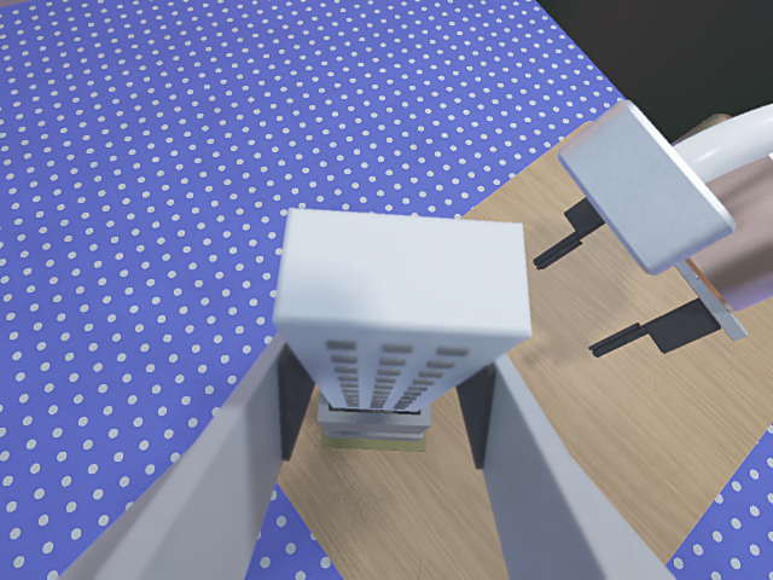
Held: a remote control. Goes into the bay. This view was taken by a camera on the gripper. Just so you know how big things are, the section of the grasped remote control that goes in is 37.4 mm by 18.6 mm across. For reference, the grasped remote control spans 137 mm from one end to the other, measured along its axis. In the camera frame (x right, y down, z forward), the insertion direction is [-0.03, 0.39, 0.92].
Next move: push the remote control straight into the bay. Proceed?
Yes. It's lined up and straight, so push it straight in.
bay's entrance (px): (375, 387)
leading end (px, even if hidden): (376, 388)
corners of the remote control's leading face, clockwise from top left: (337, 367), (416, 371), (415, 409), (334, 406)
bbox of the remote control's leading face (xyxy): [334, 367, 416, 409]
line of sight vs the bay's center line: 9°
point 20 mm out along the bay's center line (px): (376, 379)
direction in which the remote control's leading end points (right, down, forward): [-0.06, 0.36, 0.93]
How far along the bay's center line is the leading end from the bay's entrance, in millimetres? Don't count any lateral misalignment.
Unclear when looking along the axis: probably 0 to 20 mm. A look from the side would settle it.
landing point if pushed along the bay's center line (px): (376, 389)
